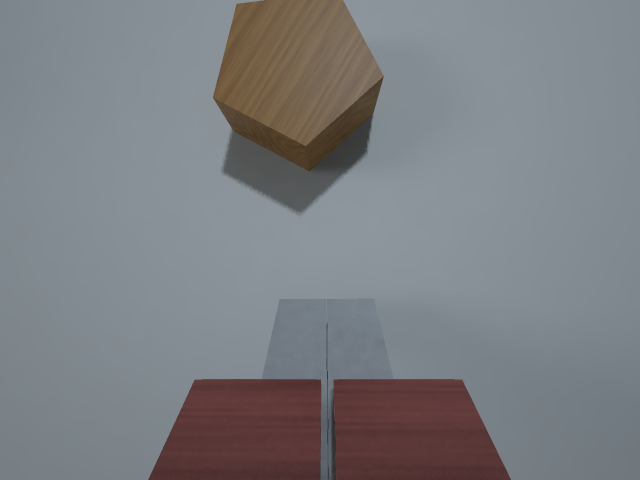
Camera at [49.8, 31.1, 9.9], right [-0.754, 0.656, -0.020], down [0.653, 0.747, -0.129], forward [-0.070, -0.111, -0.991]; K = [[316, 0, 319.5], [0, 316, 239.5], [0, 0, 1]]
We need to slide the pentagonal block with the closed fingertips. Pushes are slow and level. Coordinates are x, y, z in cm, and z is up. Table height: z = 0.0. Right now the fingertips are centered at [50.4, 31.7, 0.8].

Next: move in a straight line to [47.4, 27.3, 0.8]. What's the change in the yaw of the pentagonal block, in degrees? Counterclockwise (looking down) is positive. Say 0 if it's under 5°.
0

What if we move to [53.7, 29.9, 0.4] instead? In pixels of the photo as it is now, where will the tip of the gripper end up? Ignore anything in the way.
[201, 336]
